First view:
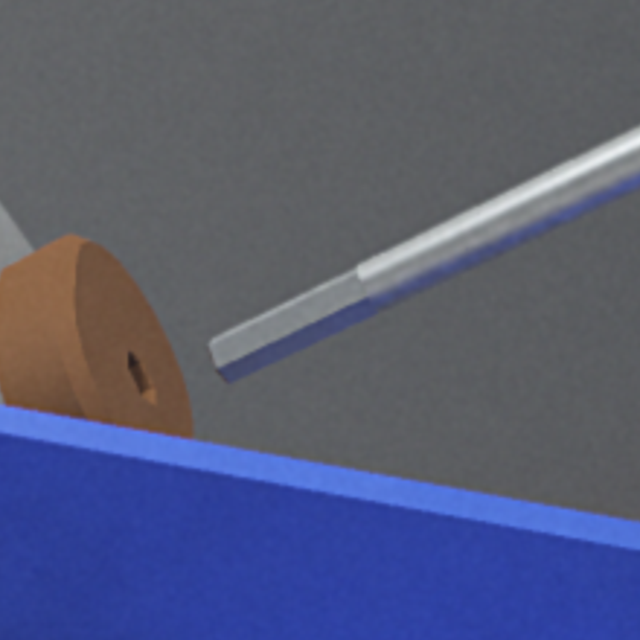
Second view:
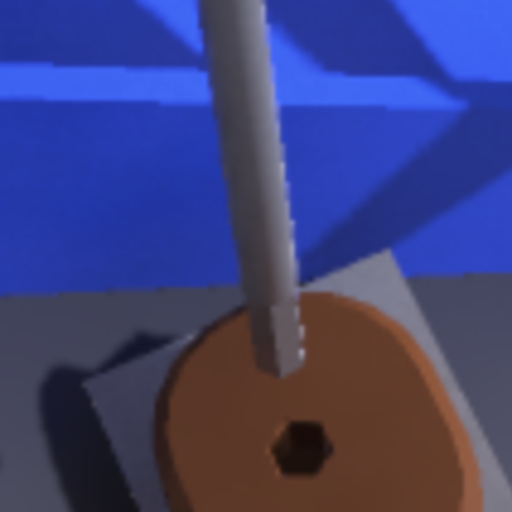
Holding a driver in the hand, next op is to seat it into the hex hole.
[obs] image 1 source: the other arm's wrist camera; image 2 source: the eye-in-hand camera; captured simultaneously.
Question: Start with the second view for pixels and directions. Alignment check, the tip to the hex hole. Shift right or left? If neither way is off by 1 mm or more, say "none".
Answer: none
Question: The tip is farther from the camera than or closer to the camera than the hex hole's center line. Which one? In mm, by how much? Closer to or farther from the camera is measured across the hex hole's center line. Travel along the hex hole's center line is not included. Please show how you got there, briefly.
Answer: The second view: tip at [279, 355], hex hole at [300, 448]
The first view: tip at [218, 362], hex hole at [141, 377]
Let g be the gap along the axis, d the offset away from the second view's camera, and s the offset to the right in the second view
s ≈ -0.2 mm
In the second view it looks 5.6 mm out along the axis: 0.38 g + 0.92 d = 5.6
In the first view it looks 4.6 mm out along the axis: 0.96 g - 0.27 d - 0.08 s = 4.6
Solving: g = 5.8 mm, d = 3.7 mm
Answer: farther, 3.7 mm
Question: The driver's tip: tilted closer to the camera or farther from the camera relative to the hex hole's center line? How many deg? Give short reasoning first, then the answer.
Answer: Tip at [279, 355]
30 mm back along its center line: [244, 107]
If it were straight, that would be at [237, 114]
The difference has a component of 5.6 px farther from the camera
At about 17.24 px/mm, that's 5.6 / 17.24 = 0.3 mm
Its back end leans asin(0.3 / 30) = 1° that way, so its tip points closer to the camera
Answer: closer, 1°
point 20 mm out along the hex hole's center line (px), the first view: [437, 236]
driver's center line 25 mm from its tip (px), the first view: [627, 164]
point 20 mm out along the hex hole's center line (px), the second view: [275, 308]
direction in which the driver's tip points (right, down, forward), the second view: [-0.02, 0.57, 0.82]
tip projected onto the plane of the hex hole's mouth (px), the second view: [286, 394]
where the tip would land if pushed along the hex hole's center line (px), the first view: [135, 401]
